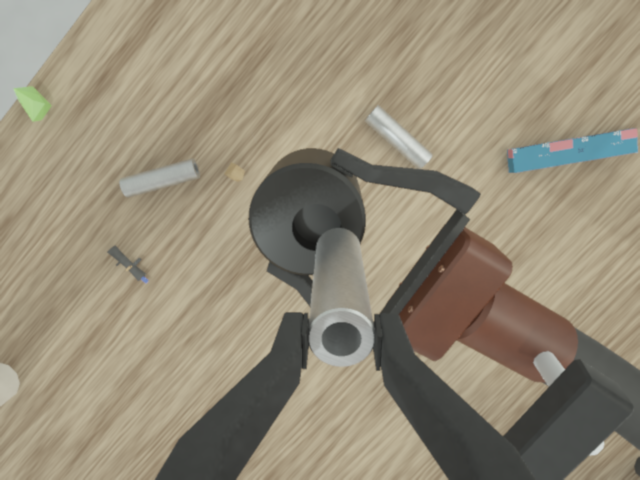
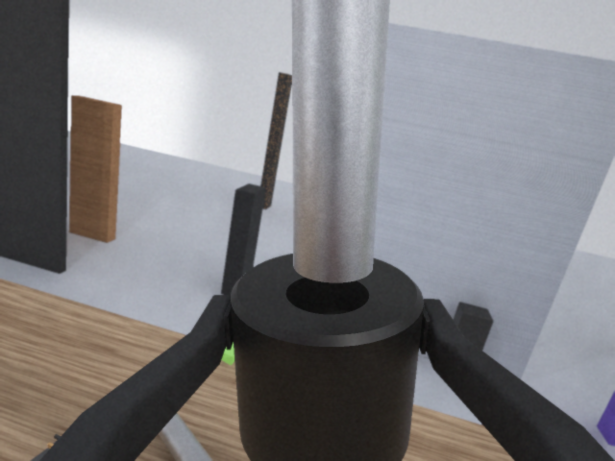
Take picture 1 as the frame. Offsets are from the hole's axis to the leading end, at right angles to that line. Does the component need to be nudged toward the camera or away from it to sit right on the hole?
Toward it
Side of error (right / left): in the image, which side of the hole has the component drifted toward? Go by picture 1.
Right
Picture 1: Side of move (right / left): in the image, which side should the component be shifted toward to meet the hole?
Left
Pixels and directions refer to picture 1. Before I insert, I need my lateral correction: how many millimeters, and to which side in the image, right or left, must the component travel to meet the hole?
14 mm, left
